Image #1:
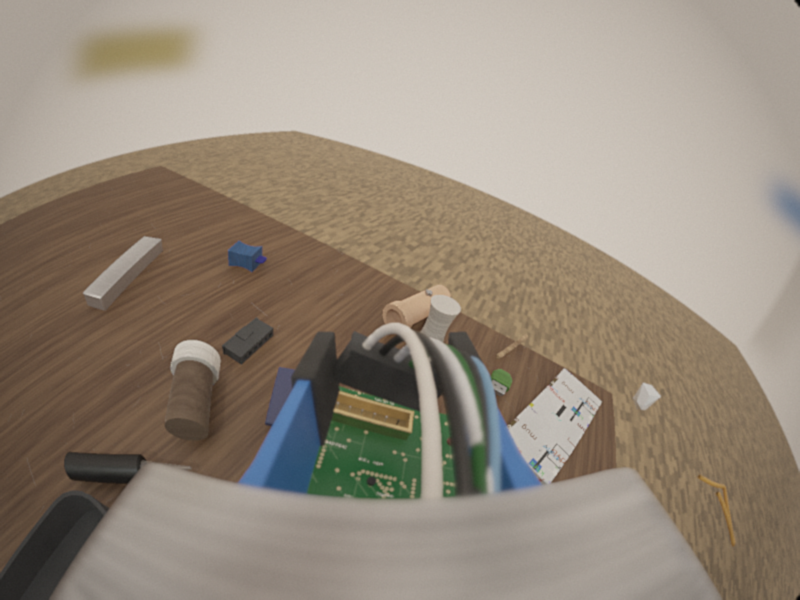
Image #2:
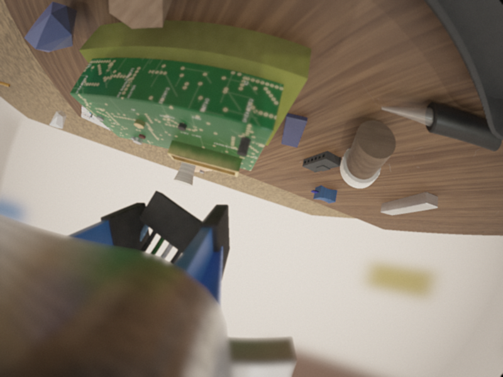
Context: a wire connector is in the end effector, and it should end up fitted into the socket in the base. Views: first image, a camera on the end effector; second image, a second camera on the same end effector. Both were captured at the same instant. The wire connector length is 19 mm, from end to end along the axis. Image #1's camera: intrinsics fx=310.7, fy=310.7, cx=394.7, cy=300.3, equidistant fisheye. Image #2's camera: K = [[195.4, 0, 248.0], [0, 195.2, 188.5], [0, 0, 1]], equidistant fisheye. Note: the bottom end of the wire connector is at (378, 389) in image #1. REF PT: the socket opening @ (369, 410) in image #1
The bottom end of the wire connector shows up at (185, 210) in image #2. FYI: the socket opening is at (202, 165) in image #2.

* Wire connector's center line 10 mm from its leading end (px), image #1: (392, 375)
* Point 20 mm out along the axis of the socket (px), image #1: (377, 385)
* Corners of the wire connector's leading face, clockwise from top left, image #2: (155, 189), (162, 192), (217, 230), (214, 231)
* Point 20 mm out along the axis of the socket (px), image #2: (192, 198)
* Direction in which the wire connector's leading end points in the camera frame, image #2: [0.53, -0.84, 0.16]
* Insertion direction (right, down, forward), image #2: [0.25, -0.95, 0.17]
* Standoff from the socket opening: 27.9 mm
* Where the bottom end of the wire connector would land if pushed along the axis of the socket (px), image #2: (200, 161)
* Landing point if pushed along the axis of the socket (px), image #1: (366, 424)

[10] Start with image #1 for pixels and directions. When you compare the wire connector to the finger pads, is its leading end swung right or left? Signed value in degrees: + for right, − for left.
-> -31

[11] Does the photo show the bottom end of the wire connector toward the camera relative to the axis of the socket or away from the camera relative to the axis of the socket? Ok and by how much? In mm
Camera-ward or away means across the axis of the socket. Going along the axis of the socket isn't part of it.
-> Toward, 8.4 mm

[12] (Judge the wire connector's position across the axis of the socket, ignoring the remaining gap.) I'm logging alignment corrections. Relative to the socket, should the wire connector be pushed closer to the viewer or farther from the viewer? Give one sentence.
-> It should be pushed farther from the viewer.

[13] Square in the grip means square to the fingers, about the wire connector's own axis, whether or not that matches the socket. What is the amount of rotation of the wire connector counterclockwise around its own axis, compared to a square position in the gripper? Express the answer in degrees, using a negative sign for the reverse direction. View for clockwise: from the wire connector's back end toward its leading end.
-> 0

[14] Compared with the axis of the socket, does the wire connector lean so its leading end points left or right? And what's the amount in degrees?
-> Left, 17 deg

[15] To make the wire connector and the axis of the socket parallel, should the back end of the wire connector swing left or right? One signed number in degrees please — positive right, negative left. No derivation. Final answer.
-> -17

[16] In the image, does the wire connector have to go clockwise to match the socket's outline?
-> Yes.

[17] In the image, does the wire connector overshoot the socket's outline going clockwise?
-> No.

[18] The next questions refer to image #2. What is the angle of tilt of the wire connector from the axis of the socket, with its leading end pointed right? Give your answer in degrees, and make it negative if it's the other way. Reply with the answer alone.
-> +17

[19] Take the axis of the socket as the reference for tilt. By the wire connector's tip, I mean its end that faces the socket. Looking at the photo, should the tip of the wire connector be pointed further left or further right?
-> It should be pointed further left.

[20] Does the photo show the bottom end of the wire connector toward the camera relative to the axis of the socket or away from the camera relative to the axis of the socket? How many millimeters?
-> Toward, 8.3 mm

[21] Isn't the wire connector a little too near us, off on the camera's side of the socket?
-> Yes
